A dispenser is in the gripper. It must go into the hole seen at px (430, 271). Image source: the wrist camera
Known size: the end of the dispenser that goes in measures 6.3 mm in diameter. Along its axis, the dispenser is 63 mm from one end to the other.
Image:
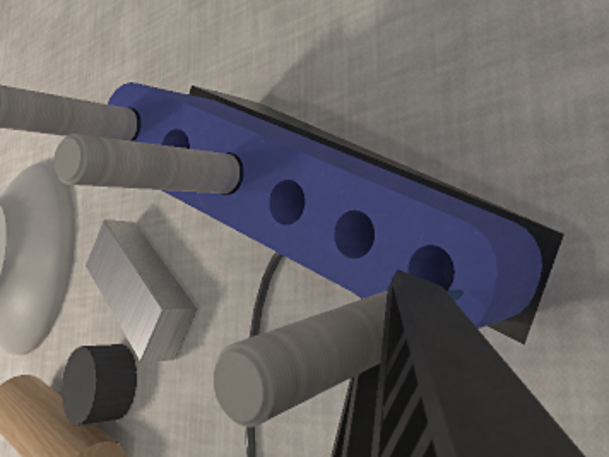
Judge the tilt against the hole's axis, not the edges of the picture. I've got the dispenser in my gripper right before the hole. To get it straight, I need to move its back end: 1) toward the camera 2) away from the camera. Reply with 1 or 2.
1
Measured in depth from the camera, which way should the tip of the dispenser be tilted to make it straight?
Away from the camera
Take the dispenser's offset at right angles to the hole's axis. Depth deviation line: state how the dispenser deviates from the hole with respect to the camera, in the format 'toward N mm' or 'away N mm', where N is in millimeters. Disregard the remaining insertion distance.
toward 7.3 mm
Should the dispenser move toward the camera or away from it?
away
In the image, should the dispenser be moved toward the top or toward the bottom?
Top
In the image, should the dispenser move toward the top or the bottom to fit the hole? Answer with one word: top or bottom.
top
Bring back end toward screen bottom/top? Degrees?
Toward screen top, 5°
